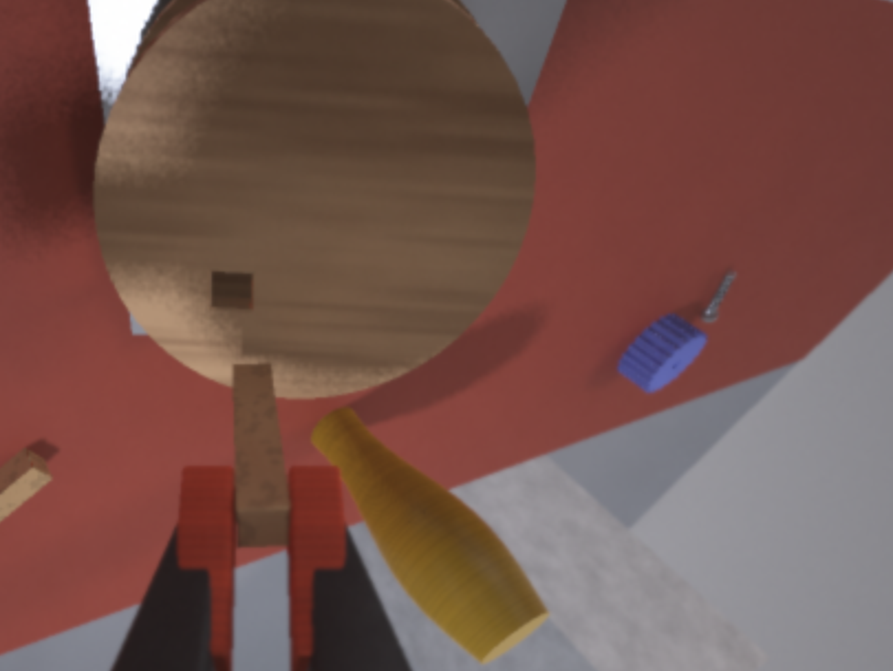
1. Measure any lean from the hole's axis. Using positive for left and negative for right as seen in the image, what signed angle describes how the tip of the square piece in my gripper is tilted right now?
2°
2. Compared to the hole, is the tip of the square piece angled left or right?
Left.
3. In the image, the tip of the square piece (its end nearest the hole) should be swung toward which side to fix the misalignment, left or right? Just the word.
right
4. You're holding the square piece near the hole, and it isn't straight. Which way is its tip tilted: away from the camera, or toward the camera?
away
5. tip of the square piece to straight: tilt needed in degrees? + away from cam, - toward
-13°
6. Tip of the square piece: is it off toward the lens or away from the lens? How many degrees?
Away from the lens, 13°
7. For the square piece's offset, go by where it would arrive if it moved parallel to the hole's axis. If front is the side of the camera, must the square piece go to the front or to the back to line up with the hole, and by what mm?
To the front, 15.6 mm.
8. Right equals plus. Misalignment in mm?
5.4 mm
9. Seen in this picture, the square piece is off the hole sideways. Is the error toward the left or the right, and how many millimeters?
Toward the right, 5.4 mm
